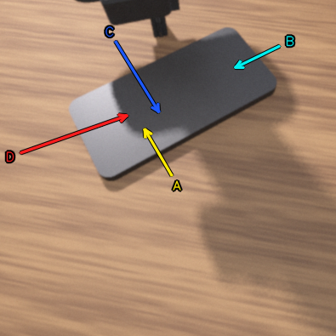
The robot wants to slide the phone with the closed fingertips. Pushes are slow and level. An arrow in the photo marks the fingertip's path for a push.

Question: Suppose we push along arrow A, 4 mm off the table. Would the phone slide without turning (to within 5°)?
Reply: No
